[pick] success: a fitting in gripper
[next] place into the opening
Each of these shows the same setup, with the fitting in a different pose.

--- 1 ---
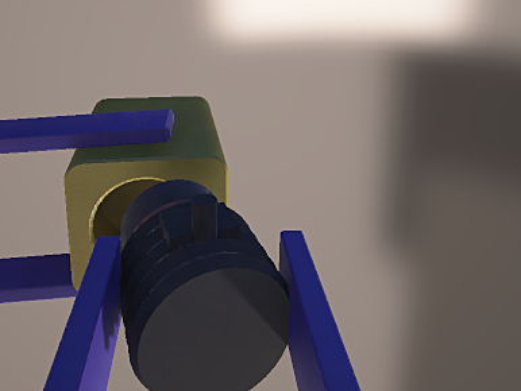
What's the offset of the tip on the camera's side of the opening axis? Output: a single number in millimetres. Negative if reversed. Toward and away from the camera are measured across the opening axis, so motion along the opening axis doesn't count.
+6.5
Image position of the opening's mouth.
(145, 228)
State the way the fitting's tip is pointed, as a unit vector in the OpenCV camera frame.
[-0.33, -0.24, 0.91]

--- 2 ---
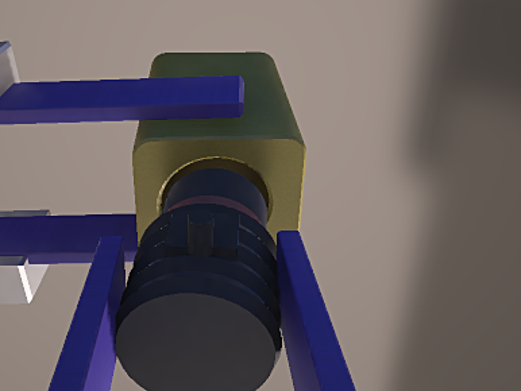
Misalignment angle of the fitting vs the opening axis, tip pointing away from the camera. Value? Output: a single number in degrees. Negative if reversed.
+0.5
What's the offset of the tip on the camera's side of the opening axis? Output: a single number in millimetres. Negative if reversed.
+0.5
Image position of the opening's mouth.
(215, 206)
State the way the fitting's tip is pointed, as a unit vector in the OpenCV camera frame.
[0.05, -0.40, 0.91]

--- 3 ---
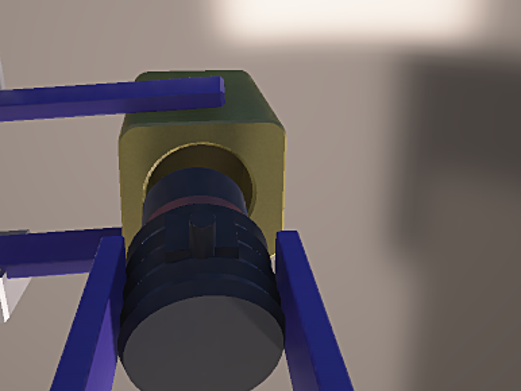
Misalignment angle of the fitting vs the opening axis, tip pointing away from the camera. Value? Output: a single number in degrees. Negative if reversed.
-10.8
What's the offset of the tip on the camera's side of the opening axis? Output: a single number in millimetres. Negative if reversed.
-0.8
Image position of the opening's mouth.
(200, 196)
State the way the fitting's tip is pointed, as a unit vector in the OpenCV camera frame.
[-0.13, -0.42, 0.90]

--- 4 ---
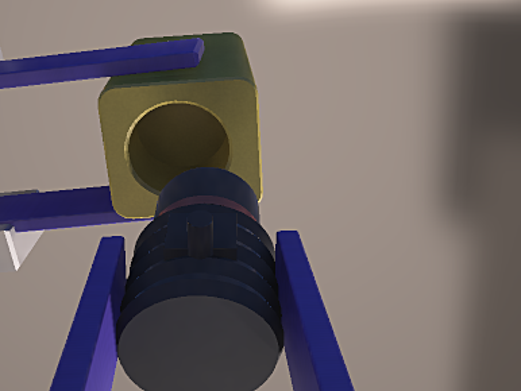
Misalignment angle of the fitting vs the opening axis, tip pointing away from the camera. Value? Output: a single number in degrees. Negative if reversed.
-7.6
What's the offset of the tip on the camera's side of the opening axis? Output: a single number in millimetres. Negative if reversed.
-8.0
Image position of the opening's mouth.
(179, 151)
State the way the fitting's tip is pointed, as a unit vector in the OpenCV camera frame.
[-0.01, -0.42, 0.91]

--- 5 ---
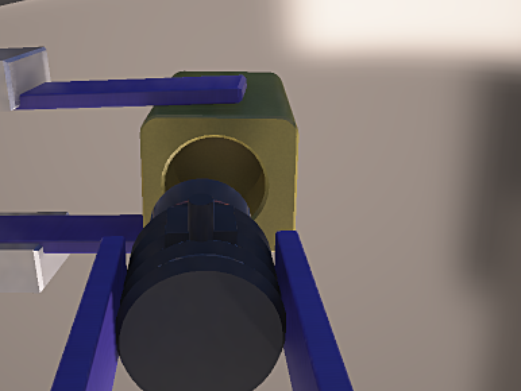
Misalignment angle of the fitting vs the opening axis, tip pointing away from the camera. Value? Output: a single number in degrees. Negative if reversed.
-0.7
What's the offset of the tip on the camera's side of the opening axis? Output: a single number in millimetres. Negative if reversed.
-5.0
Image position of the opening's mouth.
(214, 186)
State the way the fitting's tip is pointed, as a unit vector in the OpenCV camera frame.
[-0.08, -0.24, 0.97]

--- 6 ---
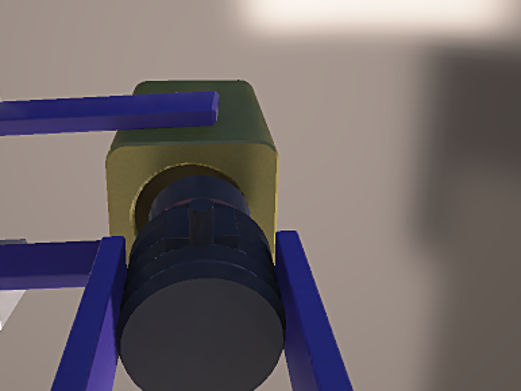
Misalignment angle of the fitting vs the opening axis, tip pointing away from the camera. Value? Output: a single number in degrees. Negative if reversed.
-2.0
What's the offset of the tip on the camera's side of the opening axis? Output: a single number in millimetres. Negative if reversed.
-0.2
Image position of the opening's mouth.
(189, 216)
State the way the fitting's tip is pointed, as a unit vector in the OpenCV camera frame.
[-0.09, -0.30, 0.95]

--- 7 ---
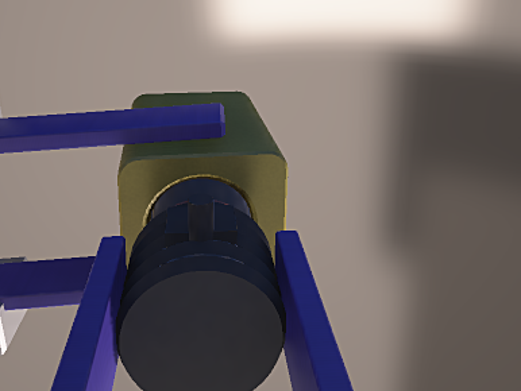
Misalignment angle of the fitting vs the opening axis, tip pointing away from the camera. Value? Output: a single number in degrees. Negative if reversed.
+0.5
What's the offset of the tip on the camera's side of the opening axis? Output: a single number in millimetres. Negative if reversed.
+2.1
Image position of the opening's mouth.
(200, 228)
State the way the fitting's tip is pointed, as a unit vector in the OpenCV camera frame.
[-0.08, -0.24, 0.97]

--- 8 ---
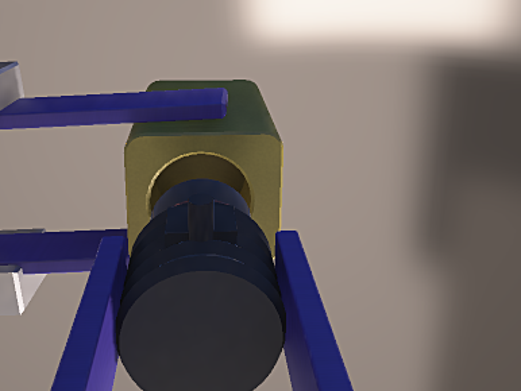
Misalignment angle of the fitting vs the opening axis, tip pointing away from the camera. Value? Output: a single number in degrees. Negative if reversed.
0.0
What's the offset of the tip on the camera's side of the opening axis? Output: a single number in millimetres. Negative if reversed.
0.0
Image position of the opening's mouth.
(200, 202)
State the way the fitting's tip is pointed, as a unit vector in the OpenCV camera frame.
[-0.08, -0.24, 0.97]
